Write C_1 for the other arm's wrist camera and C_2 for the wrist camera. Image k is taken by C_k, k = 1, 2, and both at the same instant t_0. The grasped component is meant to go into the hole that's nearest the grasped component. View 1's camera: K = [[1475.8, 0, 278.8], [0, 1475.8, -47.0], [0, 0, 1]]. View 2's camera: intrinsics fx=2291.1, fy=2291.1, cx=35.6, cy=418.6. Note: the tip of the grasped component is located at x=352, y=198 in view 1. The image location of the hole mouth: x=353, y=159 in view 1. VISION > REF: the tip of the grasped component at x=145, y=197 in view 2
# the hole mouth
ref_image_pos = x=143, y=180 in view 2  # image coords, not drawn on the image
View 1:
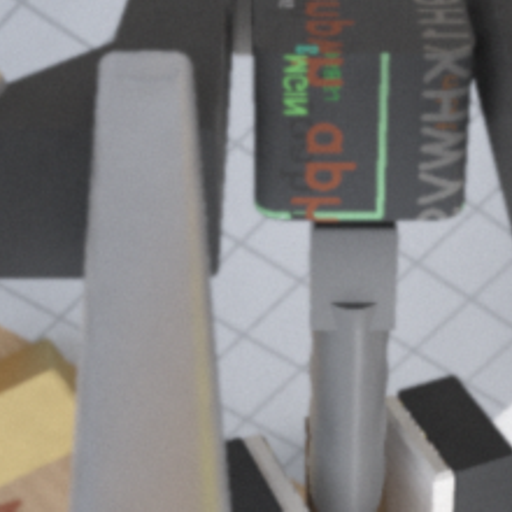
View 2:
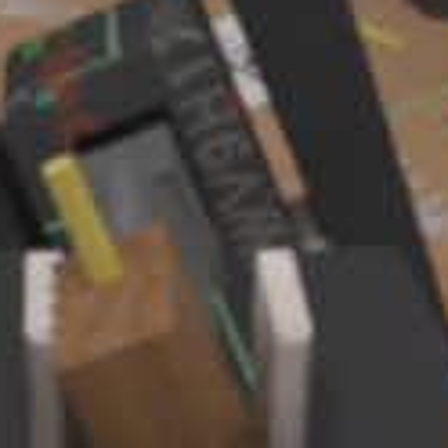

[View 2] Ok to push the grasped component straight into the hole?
Yes. It's lined up and straight, so push it straight in.
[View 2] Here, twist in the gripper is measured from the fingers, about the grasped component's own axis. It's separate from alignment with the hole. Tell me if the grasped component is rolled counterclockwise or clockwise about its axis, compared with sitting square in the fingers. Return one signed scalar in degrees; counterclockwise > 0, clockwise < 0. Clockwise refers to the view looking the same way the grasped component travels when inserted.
23
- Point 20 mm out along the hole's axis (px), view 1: x=349, y=340
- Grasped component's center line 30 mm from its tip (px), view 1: x=346, y=455
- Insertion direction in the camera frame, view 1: [0.00, -0.92, -0.40]
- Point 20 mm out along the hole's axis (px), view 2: x=153, y=273
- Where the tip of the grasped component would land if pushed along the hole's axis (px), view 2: x=143, y=180
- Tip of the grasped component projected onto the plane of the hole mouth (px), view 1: x=353, y=159
